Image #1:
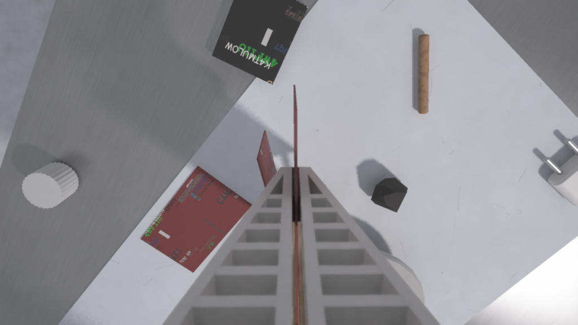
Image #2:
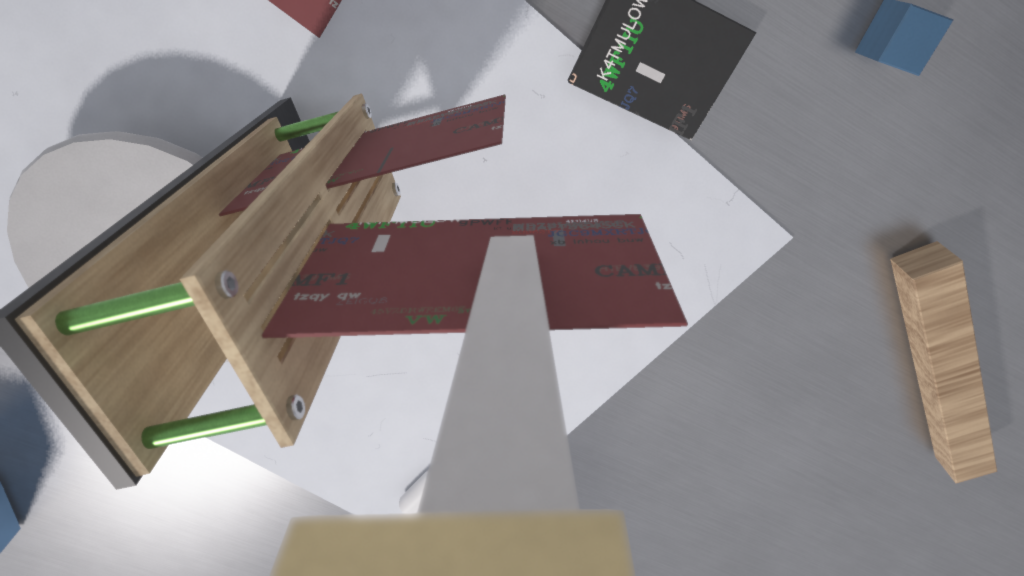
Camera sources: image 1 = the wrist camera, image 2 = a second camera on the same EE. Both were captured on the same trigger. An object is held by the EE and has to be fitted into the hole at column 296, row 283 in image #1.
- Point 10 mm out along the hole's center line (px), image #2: (341, 258)
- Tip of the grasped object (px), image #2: (300, 272)
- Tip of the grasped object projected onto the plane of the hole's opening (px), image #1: (296, 288)
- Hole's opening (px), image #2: (303, 267)
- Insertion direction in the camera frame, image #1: [0.23, 0.92, 0.32]
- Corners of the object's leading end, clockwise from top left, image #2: (327, 225), (328, 228), (264, 334), (263, 330)
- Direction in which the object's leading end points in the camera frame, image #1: [0.01, 0.95, 0.32]

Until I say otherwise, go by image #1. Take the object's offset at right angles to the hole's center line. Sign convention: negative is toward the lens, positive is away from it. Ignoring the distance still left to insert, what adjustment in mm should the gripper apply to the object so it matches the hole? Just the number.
3.1

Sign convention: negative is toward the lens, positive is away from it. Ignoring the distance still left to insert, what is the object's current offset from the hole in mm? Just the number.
-3.1

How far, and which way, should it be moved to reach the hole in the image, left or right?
0.7 mm right

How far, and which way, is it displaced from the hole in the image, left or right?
0.7 mm left
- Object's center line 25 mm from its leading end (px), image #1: (295, 238)
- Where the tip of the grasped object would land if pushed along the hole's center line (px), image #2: (299, 272)
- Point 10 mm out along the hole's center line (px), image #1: (291, 265)

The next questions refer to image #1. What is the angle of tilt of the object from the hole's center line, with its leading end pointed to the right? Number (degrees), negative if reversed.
-13

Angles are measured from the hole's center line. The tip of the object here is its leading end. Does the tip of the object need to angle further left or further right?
Further right

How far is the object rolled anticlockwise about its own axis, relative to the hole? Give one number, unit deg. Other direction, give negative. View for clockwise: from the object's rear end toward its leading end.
0
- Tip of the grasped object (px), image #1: (296, 287)
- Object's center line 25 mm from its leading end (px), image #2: (404, 269)
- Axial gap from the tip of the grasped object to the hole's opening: 0.04 cm

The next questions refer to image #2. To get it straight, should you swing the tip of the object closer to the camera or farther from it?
farther

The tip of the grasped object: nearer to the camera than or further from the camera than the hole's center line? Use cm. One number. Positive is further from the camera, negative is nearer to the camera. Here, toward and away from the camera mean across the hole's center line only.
-0.30

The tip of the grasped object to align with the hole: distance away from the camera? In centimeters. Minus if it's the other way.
0.30
